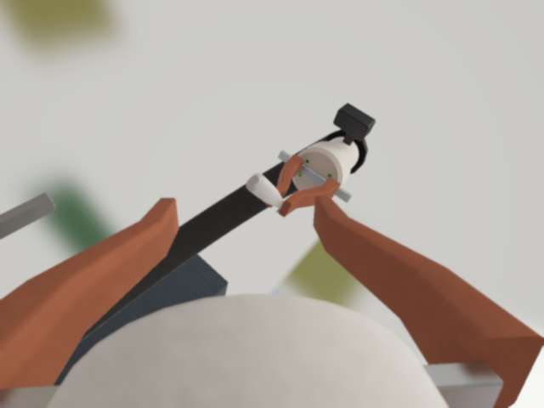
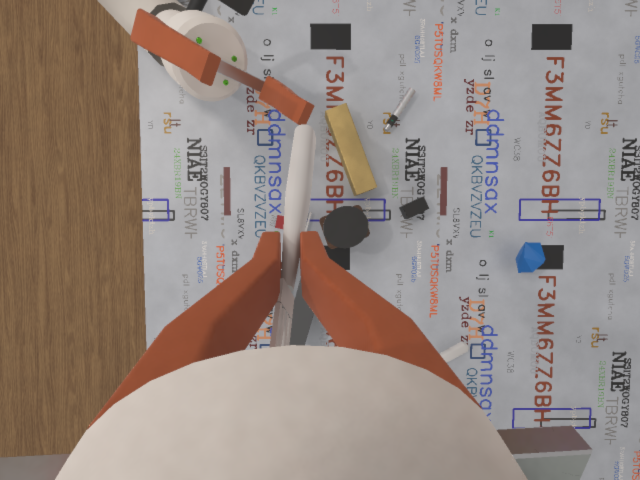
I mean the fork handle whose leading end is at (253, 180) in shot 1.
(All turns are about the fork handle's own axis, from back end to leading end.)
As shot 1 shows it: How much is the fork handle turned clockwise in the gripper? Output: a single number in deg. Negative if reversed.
13

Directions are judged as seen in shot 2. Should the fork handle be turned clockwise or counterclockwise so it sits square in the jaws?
clockwise
